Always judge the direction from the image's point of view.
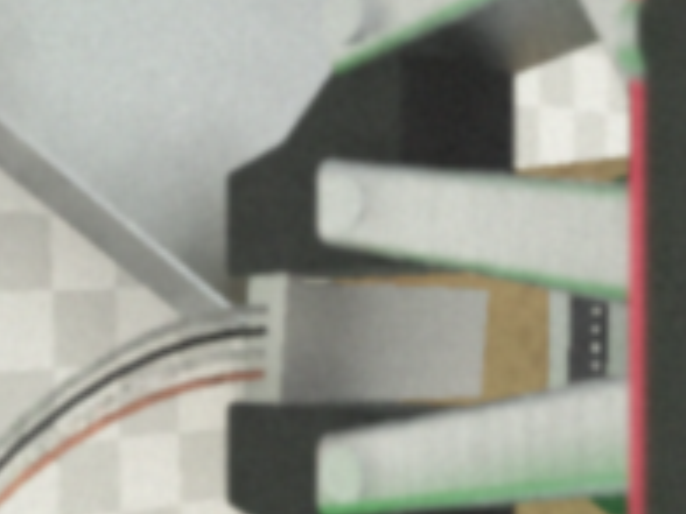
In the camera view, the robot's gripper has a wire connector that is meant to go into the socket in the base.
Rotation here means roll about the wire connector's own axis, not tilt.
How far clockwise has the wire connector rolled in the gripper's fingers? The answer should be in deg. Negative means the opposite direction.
+5

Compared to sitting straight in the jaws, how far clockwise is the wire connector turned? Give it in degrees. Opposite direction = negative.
+5
